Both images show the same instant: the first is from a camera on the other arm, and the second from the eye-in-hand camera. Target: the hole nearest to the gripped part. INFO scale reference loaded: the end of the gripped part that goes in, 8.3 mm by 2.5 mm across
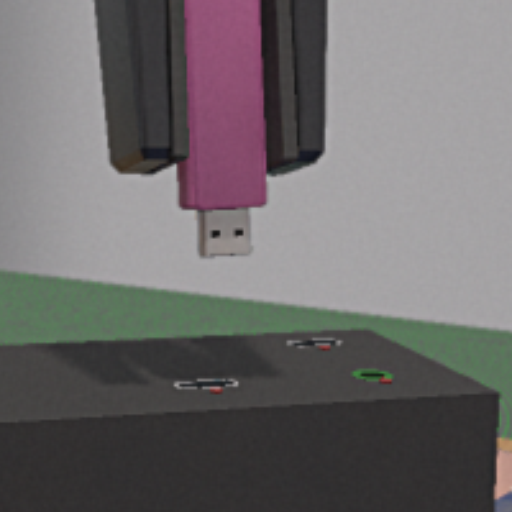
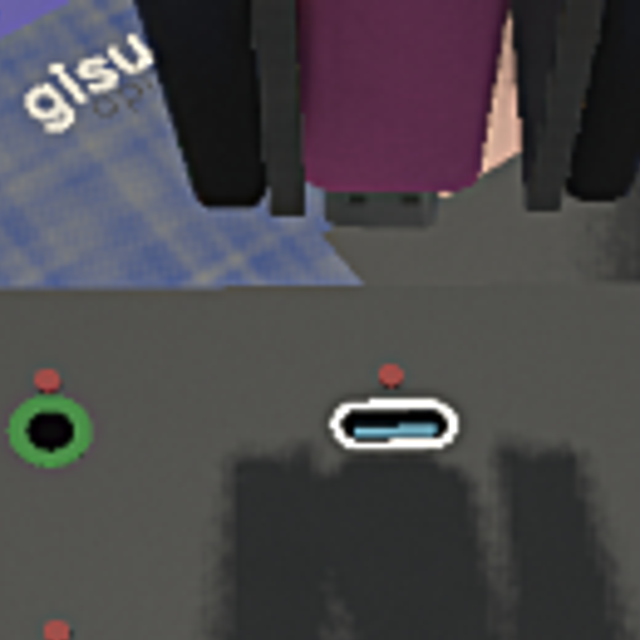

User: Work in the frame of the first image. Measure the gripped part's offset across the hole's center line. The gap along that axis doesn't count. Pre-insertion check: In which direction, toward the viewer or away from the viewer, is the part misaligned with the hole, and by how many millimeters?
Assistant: Toward the viewer, 2 mm
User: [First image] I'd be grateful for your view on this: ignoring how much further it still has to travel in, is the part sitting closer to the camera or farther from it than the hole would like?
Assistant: closer
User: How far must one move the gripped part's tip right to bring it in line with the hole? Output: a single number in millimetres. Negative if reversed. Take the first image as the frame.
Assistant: -2
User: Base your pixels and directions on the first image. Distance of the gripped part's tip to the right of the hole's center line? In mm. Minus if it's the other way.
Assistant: 2
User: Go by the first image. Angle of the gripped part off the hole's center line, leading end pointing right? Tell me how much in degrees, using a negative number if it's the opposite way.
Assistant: 4
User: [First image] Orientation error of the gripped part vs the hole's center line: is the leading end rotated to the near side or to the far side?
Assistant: near side
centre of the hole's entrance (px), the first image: (206, 384)
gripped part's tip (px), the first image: (225, 255)
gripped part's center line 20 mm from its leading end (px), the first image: (219, 119)
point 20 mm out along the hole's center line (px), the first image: (210, 252)
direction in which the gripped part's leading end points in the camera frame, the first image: [0.04, 1.00, -0.02]
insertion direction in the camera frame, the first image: [-0.03, 1.00, 0.07]
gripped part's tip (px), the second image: (380, 213)
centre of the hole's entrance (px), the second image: (394, 425)
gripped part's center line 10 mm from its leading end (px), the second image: (389, 115)
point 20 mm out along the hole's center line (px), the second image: (400, 248)
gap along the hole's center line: 20 mm
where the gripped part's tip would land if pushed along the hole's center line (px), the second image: (376, 394)
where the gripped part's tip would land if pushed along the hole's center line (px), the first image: (221, 388)
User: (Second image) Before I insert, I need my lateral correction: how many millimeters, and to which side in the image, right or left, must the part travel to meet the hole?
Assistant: 2 mm, right
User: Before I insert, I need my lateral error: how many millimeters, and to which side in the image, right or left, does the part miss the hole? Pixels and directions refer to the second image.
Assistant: 2 mm, left
